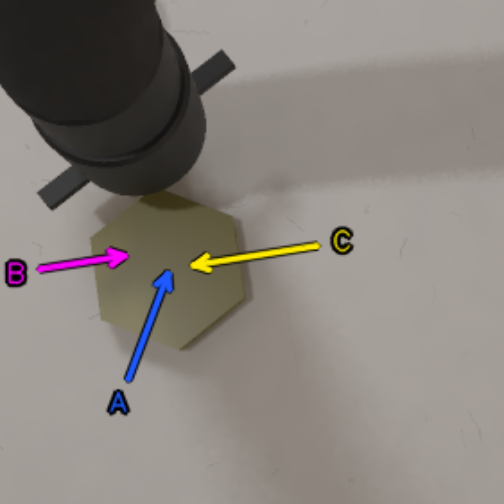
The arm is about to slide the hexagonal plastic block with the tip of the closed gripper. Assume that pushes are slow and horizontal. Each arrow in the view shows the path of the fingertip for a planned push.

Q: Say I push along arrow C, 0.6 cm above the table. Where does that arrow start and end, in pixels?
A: From (316, 245) to (194, 265)

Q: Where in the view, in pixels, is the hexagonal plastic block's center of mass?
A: (169, 269)

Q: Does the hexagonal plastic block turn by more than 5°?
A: No
